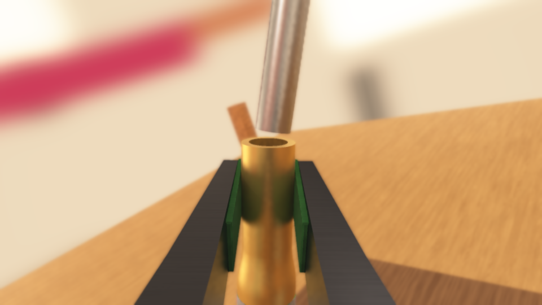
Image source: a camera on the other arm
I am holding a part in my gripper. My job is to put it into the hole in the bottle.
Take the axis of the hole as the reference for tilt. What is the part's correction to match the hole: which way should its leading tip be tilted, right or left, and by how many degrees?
Right, 7.1 degrees

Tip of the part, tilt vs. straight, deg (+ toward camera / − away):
3.9°

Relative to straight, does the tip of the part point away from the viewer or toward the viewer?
toward

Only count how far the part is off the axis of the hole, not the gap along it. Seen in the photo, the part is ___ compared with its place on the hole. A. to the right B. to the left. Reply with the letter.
A

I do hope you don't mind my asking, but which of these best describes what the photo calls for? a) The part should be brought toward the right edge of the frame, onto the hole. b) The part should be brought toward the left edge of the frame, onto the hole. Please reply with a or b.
b

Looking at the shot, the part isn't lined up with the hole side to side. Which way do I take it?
Left
